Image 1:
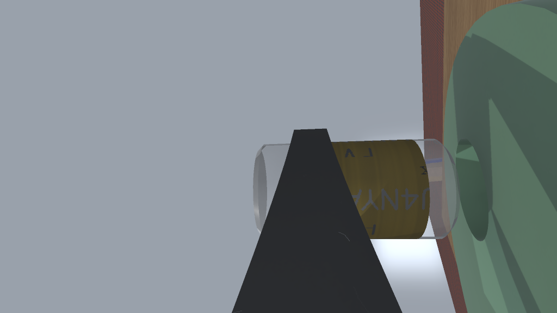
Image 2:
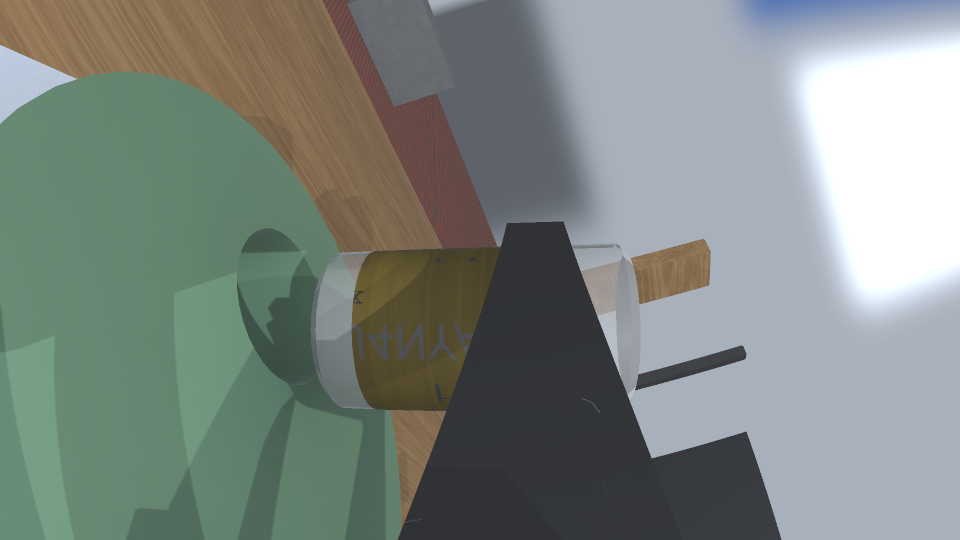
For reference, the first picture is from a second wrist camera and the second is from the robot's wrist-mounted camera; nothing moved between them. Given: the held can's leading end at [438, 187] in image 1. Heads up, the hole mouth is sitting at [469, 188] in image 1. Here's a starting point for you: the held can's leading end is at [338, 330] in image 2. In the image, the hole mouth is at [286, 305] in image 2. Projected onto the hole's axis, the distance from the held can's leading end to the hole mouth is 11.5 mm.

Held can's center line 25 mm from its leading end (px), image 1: [366, 189]
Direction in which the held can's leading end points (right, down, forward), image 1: [0.99, -0.03, -0.11]
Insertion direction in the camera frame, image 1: [0.94, -0.12, -0.32]
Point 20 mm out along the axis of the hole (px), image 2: [361, 284]
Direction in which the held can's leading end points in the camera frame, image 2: [-0.99, 0.03, 0.11]
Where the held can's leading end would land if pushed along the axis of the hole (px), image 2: [297, 340]
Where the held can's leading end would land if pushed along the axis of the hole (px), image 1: [475, 184]

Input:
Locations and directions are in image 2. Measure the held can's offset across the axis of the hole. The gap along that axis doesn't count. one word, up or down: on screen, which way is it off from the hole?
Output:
down

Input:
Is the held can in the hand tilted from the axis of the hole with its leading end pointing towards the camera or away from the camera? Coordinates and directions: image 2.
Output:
Towards

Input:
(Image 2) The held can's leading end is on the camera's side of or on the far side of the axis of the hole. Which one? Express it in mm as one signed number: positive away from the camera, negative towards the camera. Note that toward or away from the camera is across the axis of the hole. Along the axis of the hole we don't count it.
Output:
1

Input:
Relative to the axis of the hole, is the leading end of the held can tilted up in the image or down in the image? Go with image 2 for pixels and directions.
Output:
Up

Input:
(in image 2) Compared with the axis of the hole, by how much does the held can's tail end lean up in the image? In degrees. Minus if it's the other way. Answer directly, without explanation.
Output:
-13

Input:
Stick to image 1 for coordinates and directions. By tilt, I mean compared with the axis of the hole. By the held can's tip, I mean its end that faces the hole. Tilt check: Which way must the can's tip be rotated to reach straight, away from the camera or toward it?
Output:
The tip must be rotated 13° toward the camera.

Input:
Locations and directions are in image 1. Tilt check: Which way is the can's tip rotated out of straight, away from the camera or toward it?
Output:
The tip is rotated 13° away from the camera.

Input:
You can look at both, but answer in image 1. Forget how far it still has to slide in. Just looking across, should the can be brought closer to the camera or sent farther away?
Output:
farther away

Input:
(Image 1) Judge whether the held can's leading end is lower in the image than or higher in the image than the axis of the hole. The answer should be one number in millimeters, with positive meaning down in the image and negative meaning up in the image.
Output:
-1

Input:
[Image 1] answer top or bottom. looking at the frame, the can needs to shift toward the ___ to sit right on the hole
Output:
bottom
